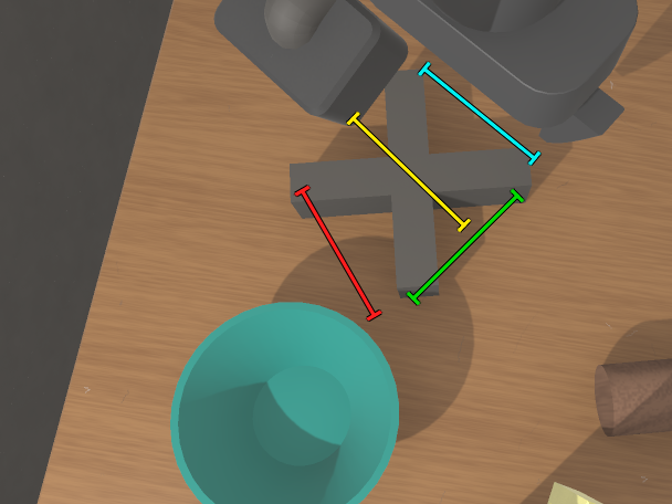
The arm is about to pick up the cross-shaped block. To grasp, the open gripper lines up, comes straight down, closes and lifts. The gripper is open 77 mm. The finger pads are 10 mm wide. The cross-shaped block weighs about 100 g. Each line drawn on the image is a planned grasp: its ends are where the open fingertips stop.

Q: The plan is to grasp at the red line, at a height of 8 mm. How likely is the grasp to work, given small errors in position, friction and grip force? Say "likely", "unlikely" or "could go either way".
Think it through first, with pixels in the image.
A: Open fingertips: (302, 190) and (374, 315)
Way in: a finger hits the cross-shaped block at (300, 173).
Answer: unlikely
